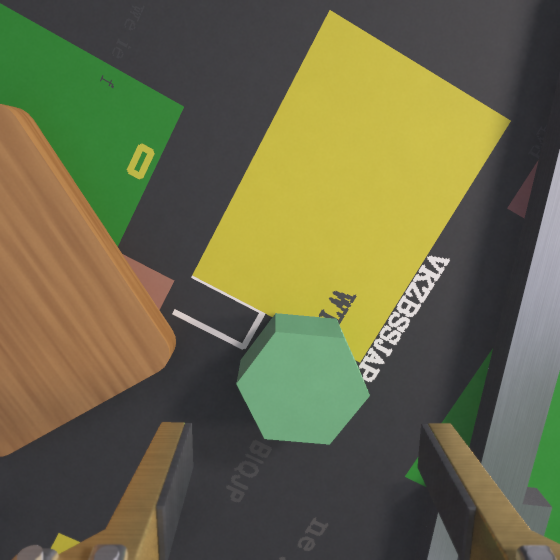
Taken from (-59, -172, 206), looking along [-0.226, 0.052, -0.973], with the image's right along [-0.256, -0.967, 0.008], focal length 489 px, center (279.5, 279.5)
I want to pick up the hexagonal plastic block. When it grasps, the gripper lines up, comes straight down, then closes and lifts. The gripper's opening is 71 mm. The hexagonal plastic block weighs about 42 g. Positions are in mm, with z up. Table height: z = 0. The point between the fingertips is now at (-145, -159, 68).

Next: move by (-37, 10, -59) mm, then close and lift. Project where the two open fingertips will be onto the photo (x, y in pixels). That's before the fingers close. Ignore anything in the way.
(218, 448) and (376, 448)

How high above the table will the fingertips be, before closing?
9 mm

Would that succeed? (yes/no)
no
